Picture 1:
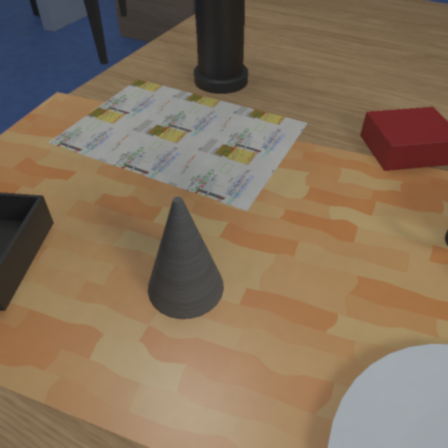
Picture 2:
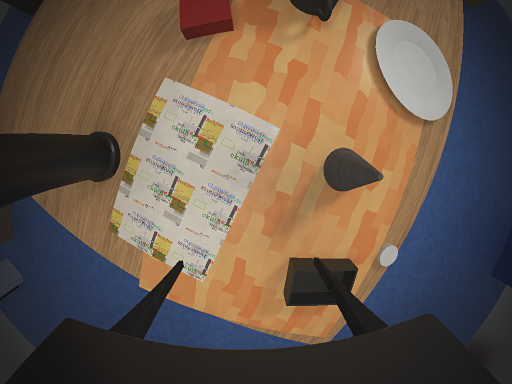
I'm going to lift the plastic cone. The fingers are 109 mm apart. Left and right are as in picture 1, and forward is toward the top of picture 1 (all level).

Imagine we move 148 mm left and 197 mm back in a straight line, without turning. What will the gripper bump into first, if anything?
Nothing
